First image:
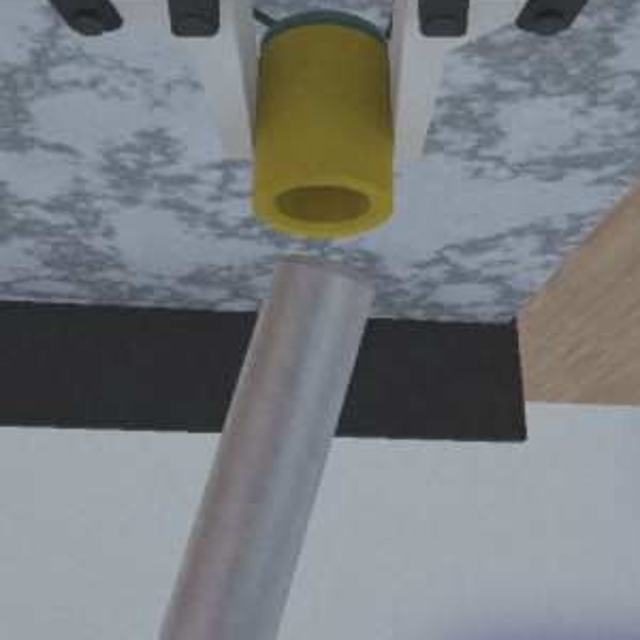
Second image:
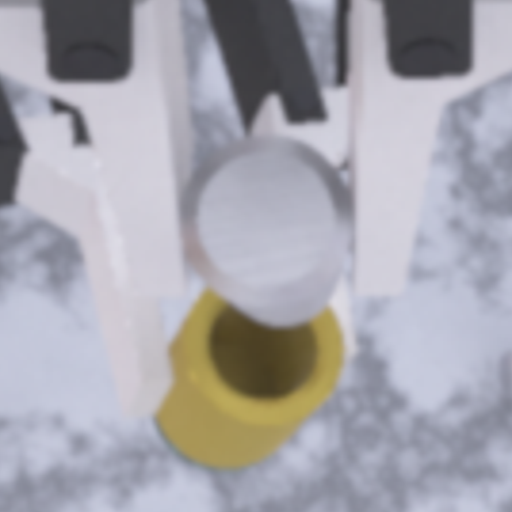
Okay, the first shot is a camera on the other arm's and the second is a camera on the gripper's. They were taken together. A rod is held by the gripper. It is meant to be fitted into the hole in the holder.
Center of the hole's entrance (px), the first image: (322, 210)
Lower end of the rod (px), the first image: (328, 266)
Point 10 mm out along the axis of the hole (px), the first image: (322, 263)
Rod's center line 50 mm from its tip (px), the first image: (232, 587)
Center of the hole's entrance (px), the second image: (265, 343)
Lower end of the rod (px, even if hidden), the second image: (282, 269)
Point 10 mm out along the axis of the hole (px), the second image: (280, 324)
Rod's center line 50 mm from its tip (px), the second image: (274, 246)
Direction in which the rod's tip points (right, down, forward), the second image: [0.01, 0.08, 1.00]
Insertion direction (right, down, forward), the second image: [-0.23, 0.34, 0.91]
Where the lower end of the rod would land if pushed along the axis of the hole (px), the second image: (262, 297)
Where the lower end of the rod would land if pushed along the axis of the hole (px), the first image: (328, 191)
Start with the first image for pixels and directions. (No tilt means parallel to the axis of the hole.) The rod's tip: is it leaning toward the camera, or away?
toward
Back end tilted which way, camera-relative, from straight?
Away from the camera.
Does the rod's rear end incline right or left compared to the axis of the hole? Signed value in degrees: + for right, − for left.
-16
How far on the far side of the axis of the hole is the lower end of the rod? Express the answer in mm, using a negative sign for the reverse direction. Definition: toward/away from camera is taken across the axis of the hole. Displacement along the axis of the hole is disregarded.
-7.4
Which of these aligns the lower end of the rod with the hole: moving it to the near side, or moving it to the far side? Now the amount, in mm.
Far side, 7.4 mm
